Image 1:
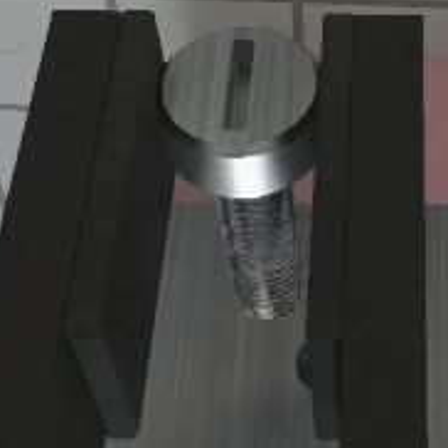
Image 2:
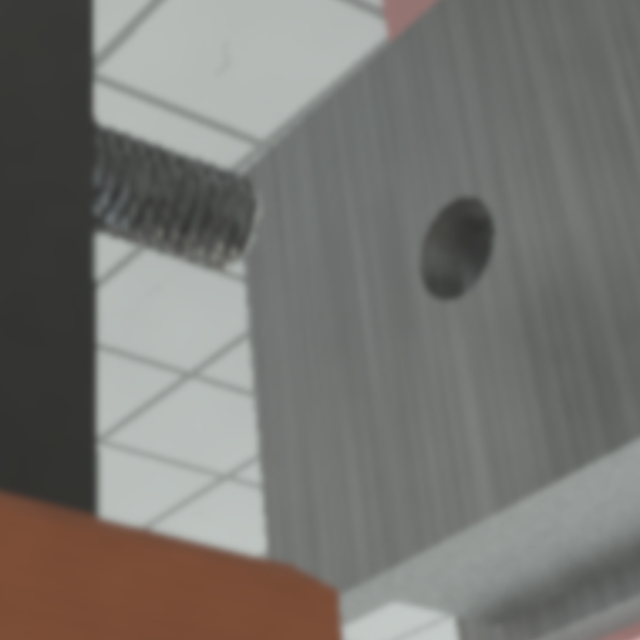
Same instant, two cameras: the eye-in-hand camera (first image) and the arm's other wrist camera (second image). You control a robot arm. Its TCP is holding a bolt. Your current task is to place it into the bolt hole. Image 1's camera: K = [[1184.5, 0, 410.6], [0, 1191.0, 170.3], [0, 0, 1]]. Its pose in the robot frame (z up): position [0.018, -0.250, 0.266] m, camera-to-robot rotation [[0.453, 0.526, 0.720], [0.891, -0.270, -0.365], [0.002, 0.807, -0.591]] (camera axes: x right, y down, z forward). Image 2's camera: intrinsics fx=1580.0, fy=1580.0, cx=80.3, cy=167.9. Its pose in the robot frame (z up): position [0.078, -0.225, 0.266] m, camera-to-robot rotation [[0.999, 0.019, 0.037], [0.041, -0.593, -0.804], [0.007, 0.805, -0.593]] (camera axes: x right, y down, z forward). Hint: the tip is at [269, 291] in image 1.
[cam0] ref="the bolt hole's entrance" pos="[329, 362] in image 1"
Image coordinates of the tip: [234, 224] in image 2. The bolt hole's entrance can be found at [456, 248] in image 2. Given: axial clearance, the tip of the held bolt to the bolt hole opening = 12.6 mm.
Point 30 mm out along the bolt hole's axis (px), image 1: [316, 171]
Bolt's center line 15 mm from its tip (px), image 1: [254, 188]
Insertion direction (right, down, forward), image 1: [-0.02, 0.59, 0.81]
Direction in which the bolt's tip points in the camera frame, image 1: [-0.02, 0.59, 0.81]
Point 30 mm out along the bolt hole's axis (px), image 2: [7, 86]
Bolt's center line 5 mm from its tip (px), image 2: [161, 199]
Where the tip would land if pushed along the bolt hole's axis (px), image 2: [403, 283]
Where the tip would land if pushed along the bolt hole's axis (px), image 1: [279, 360]

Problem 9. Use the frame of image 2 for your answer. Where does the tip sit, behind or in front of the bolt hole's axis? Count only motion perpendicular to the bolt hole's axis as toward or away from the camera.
Behind

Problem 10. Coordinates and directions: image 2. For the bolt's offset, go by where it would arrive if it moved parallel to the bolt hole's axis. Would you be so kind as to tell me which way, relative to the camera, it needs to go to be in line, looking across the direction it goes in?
Toward the camera

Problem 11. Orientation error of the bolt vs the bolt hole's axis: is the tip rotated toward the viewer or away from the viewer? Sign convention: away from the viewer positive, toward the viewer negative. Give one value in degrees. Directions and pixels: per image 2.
0

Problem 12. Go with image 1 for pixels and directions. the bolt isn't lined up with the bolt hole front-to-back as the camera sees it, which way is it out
back, away from the camera

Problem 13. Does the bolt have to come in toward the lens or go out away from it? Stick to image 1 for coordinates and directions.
in
